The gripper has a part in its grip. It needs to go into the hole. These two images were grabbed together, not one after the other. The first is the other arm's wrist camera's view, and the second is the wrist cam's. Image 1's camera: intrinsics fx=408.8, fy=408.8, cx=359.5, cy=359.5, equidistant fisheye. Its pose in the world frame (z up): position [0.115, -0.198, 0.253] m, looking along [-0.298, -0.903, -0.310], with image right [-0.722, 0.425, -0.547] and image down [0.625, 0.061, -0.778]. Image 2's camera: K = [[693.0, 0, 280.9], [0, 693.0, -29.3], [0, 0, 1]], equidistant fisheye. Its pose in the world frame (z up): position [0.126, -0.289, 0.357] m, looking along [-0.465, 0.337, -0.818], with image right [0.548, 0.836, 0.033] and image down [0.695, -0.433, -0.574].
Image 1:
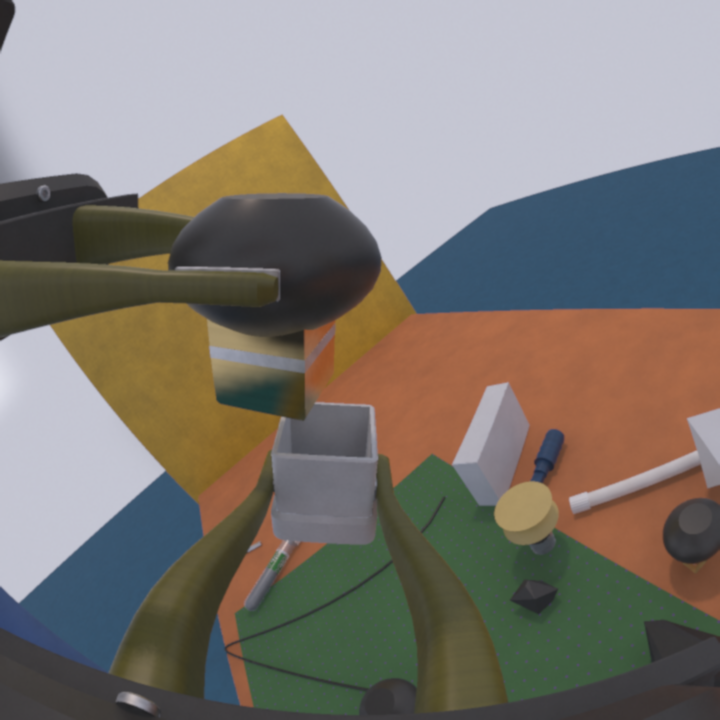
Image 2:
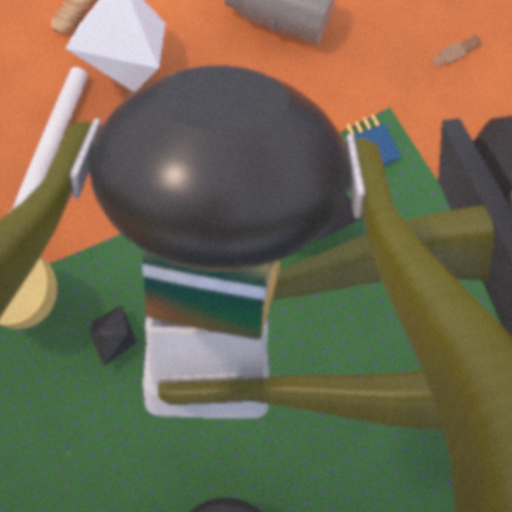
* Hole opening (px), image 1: [327, 427]
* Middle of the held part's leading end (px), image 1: [278, 390]
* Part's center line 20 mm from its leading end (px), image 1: [275, 303]
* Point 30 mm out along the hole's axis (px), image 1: [330, 306]
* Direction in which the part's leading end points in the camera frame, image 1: [-0.05, 0.90, 0.43]
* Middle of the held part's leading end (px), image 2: [216, 293]
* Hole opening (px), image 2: [207, 291]
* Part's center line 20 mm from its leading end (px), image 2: [218, 208]
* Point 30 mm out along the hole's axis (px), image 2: [209, 172]
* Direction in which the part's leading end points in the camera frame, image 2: [-0.07, 0.95, 0.32]
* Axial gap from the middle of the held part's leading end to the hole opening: 10.6 mm
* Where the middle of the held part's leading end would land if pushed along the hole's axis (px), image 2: [215, 331]
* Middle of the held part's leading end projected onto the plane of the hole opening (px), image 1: [279, 429]

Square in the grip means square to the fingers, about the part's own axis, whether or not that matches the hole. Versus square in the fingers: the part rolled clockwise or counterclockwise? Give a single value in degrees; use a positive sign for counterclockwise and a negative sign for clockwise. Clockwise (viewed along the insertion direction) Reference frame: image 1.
-10.1

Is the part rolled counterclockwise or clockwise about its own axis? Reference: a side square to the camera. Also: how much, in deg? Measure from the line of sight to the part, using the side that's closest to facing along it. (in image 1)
24.2° clockwise

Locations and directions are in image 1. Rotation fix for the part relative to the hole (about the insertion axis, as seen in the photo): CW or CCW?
CCW
